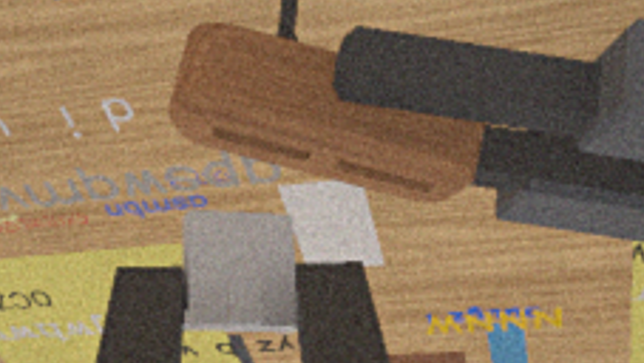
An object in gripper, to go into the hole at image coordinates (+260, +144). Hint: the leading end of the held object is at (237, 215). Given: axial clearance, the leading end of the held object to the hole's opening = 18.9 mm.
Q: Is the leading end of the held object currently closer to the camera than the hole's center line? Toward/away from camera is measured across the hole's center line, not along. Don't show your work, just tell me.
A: yes
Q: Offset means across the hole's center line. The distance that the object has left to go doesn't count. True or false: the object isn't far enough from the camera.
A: True
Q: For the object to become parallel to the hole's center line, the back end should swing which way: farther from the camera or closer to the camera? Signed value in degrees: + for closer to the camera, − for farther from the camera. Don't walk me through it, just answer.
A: -1
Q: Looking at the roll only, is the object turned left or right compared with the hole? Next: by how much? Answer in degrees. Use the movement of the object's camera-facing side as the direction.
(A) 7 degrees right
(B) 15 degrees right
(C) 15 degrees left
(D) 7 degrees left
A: A
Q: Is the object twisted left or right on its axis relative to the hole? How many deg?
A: right, 7 degrees
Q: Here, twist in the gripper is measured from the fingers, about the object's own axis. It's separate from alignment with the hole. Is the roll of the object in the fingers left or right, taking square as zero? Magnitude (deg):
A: right, 15 degrees
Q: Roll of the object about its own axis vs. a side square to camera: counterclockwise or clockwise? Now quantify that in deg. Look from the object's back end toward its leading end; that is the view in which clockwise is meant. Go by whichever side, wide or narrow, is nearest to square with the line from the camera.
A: clockwise, 15 degrees
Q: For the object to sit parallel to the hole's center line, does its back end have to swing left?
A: yes
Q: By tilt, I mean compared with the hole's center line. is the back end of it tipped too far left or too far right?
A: right
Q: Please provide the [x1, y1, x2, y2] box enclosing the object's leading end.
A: [182, 208, 292, 221]
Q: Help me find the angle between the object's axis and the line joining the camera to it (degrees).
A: 73 degrees
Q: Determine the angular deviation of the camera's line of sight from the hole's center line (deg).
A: 70 degrees
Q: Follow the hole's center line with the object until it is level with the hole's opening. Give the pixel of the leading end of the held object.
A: (264, 107)
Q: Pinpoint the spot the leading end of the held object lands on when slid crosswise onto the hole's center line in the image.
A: (236, 243)
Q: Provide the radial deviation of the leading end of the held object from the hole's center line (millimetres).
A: 17.6 mm
